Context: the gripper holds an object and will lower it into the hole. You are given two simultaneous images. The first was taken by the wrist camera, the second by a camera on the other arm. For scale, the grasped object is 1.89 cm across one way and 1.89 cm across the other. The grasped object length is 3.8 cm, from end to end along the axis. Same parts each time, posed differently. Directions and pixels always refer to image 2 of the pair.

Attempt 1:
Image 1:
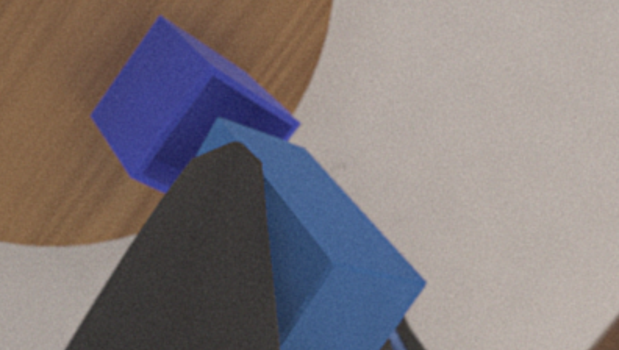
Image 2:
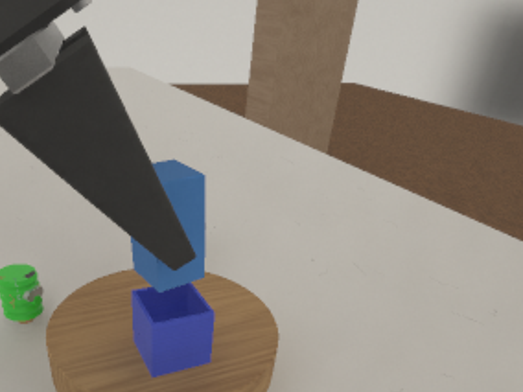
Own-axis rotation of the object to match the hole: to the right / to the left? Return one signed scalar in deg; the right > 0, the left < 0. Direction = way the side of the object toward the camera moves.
-10

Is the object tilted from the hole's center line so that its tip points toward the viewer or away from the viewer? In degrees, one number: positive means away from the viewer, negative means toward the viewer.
0

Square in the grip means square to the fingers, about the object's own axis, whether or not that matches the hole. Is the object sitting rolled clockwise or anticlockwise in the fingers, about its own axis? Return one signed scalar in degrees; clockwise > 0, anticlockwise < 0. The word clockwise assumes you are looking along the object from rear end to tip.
-21

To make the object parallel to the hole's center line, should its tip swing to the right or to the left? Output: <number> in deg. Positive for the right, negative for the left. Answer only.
-3

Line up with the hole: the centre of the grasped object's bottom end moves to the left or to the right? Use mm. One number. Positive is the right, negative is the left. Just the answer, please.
1.4

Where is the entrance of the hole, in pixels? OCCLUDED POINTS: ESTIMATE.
(172, 301)

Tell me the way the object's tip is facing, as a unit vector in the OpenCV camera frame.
[-0.02, 0.82, 0.57]

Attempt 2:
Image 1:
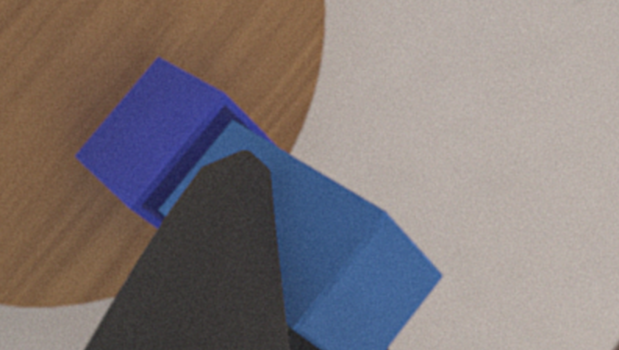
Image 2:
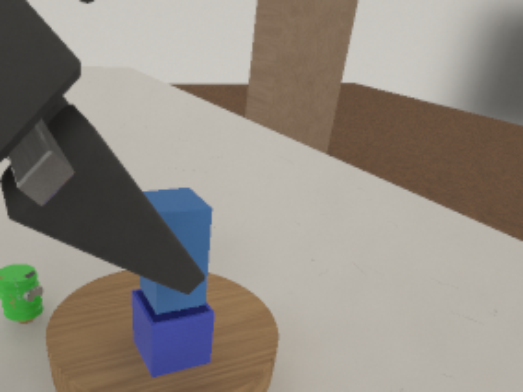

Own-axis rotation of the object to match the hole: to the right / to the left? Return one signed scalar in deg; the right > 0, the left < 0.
0

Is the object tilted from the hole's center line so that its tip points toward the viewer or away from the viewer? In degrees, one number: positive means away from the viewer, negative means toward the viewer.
0

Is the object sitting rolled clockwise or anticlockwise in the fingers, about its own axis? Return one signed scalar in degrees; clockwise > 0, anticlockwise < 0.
0

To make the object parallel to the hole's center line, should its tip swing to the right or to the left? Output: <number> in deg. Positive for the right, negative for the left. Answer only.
0

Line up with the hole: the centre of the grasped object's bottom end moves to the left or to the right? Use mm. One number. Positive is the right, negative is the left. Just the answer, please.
0.0

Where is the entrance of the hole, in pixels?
(172, 301)

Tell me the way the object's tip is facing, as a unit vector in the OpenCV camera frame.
[-0.07, 0.82, 0.56]
